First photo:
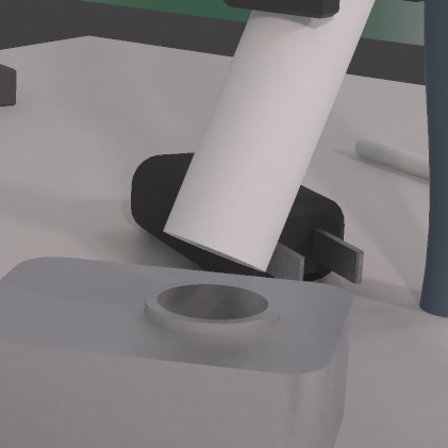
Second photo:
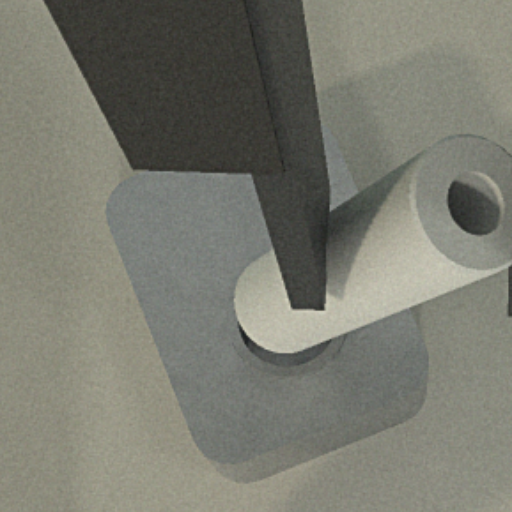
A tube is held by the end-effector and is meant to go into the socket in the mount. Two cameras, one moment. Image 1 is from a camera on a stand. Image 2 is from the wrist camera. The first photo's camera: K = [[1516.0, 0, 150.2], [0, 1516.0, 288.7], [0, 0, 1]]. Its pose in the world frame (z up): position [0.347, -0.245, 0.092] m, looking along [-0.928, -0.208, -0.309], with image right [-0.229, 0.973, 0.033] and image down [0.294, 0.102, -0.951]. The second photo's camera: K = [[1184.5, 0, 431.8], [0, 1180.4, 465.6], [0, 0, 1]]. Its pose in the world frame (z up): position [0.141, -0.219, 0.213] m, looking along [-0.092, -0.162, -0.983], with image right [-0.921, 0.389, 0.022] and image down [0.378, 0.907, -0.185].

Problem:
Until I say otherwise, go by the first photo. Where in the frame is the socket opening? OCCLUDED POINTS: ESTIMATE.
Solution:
(212, 301)
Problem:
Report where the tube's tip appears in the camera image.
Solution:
(214, 251)
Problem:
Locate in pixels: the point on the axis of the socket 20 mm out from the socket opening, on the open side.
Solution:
(218, 170)
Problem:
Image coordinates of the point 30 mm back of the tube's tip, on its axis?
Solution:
(290, 62)
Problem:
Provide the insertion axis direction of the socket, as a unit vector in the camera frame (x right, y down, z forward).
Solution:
[-0.03, 0.95, 0.31]
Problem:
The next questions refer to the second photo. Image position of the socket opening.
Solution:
(287, 318)
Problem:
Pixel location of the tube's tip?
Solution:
(282, 303)
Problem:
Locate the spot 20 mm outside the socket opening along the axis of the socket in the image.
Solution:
(274, 278)
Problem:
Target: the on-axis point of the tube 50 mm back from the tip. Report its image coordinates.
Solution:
(419, 232)
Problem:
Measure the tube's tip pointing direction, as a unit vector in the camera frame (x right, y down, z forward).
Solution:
[-0.45, 0.05, 0.89]
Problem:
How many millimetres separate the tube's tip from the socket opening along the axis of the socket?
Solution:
7.7 mm
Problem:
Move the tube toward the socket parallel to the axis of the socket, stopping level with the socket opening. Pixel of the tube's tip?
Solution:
(287, 318)
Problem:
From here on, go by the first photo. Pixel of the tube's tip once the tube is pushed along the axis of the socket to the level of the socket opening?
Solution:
(211, 301)
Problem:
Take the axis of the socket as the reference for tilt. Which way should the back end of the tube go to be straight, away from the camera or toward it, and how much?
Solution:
Toward the camera, 18.6 degrees.
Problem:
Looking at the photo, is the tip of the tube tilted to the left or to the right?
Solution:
To the left.
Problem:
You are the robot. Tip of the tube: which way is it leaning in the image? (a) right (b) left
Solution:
b
